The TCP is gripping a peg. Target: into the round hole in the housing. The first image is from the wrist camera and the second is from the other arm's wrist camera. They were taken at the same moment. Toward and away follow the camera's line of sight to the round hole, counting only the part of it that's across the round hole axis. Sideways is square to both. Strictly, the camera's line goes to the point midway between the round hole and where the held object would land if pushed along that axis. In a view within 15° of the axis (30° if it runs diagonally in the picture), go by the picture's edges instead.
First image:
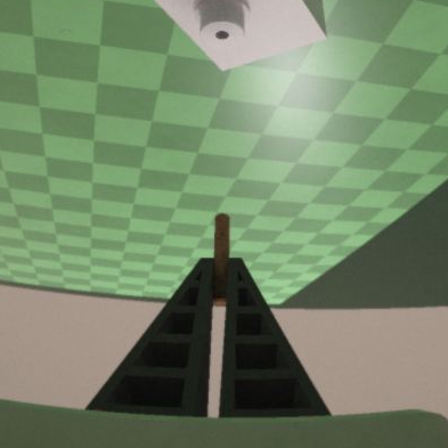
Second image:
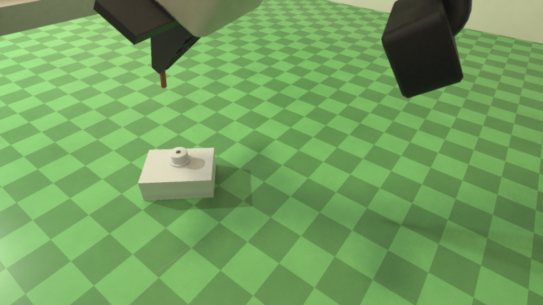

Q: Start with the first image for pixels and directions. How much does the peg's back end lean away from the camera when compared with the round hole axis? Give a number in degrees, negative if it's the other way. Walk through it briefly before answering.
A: If it were straight, the peg would be seen about 69° from end-on
It's seen about 63° from end-on
Its back end leans 69 - 63 = 6° closer to the camera, so its leading end points farther from the camera
Answer: -6

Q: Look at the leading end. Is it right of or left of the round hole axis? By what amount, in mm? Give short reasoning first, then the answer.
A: Leading end at x=222, y=215, round hole at x=222, y=35
Gap along the axis ≈ 65.5 mm
Pushed straight in, it lands at x=224, y=35
Its miss has a component of 2.1 px right
Scale that way ≈ 2.9 px/mm
Offset = 2.1 / 2.9 = 0.7 mm
Answer: 0.7 mm right
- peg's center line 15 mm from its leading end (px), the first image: x=221, y=263
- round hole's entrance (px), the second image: x=178, y=151
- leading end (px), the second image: x=163, y=87
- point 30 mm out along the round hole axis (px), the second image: x=172, y=124
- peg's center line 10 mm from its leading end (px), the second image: x=162, y=75
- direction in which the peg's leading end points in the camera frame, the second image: [-0.14, 0.75, 0.65]
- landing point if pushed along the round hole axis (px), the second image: x=177, y=152
